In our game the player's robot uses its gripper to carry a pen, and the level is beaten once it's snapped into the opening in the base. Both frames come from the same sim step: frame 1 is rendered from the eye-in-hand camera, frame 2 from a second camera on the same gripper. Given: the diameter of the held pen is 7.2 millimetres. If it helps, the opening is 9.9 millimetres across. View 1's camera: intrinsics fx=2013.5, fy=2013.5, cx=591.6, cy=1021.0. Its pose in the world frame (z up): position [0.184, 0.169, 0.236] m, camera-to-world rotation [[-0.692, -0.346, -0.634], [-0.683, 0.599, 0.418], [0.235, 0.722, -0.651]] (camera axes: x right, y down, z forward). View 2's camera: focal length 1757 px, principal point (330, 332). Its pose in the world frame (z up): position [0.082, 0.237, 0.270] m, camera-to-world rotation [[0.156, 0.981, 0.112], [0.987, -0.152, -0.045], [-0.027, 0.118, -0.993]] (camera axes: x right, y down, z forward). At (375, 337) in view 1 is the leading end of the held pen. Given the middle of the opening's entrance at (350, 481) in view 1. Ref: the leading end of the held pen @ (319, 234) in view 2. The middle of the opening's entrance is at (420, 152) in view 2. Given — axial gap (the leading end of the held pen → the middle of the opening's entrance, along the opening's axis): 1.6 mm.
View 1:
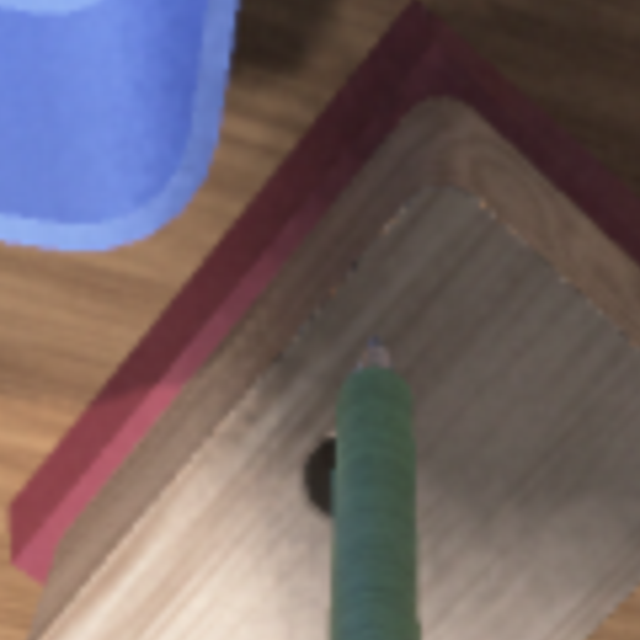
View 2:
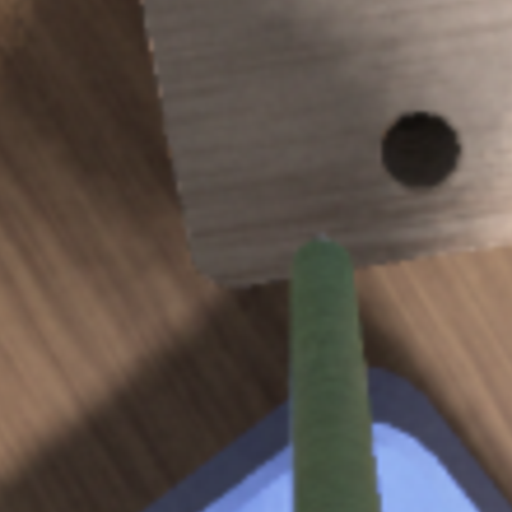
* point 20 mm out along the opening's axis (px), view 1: (344, 564)
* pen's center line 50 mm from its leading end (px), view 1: (374, 576)
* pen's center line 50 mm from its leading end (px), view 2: (327, 363)
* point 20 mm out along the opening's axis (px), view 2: (431, 195)
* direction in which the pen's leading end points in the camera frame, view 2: [-0.02, -0.31, 0.95]
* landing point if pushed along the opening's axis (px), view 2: (319, 230)
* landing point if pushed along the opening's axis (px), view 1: (376, 332)
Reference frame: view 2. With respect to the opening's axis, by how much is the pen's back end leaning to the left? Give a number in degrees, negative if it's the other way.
-0.9
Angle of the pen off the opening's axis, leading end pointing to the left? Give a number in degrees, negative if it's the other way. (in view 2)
0.9
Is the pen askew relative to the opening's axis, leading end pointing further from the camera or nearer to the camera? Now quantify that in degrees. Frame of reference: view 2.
further, 2.0°
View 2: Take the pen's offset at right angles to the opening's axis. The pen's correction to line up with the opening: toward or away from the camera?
Toward
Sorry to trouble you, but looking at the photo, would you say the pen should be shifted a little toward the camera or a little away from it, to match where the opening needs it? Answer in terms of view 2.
toward
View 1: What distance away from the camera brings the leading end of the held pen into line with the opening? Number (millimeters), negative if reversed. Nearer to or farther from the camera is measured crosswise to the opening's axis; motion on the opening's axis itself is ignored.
16.2
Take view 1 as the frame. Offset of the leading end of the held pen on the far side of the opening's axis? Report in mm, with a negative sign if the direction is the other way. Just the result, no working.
-16.2
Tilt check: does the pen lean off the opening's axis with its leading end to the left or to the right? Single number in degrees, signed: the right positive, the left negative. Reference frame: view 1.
-1.0
